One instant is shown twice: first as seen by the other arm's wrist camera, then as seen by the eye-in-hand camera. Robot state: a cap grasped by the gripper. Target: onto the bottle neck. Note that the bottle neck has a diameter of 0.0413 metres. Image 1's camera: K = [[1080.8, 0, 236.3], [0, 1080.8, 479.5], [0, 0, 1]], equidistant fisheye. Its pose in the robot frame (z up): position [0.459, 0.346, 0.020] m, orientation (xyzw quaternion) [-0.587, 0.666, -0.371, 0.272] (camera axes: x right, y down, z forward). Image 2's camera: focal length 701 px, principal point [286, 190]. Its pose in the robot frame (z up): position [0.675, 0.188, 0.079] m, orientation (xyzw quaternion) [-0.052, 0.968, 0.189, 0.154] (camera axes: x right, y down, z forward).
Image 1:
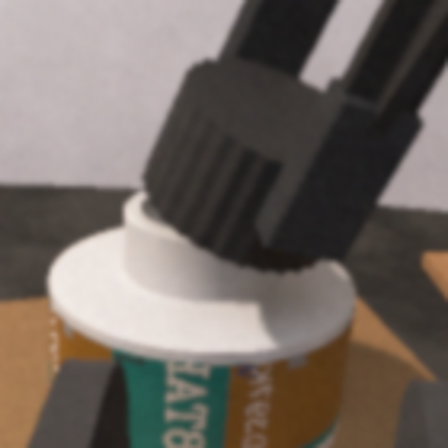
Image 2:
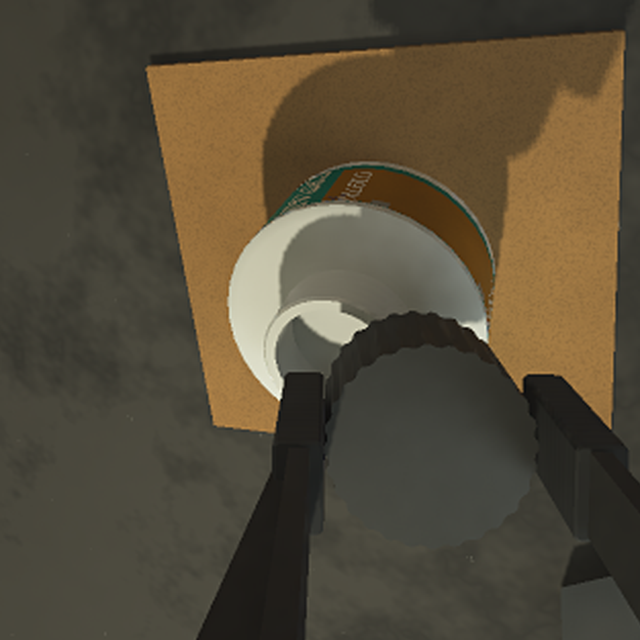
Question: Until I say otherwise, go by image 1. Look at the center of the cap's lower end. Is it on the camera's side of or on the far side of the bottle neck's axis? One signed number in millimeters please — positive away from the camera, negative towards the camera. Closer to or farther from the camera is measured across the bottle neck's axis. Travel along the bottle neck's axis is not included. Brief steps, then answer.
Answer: Image 1: leading end at [236, 208], bottle neck at [208, 208]
Image 2: leading end at [415, 399], bottle neck at [333, 364]
Let g be the gap along the axis, d the offset away from image 1's camera, and s the offset to the right in image 1
s ≈ 6.6 mm
In image 1 it looks 0.6 mm out along the axis: 0.93 g + 0.36 d = 0.6
In image 2 it looks 22.0 mm across the axis (right is positive): -0.99 d - 0.1 s = 22.0
Solving: g = 9.5 mm, d = -22.9 mm
Final answer: -22.9
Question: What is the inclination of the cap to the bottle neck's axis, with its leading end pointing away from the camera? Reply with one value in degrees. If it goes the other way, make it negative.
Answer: +11
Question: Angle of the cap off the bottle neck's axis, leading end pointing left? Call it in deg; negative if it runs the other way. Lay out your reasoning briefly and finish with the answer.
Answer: Leading end at [236, 208]
20 mm back along its center line: [272, 137]
If it were straight, that would be at [243, 123]
The difference has a component of 29.7 px right
At about 4.61 px/mm, that's 29.7 / 4.61 = 6.4 mm
Its back end leans asin(6.4 / 20) = 19° that way, so its leading end points left
Final answer: +19
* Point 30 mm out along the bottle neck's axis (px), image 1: [216, 93]
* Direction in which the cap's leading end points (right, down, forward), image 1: [-0.39, 0.63, 0.67]
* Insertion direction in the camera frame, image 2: [0.32, -0.35, 0.88]
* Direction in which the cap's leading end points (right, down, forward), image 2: [0.06, -0.10, 0.99]
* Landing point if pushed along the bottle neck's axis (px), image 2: [421, 377]
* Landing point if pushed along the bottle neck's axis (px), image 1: [233, 246]
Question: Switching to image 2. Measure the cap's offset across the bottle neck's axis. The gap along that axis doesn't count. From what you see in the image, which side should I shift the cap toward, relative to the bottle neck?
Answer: The left
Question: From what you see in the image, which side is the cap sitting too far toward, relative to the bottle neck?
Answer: The right
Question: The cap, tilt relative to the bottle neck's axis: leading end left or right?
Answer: Left
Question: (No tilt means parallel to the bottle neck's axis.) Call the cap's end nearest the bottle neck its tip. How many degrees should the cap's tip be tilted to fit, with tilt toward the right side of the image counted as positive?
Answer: 10°
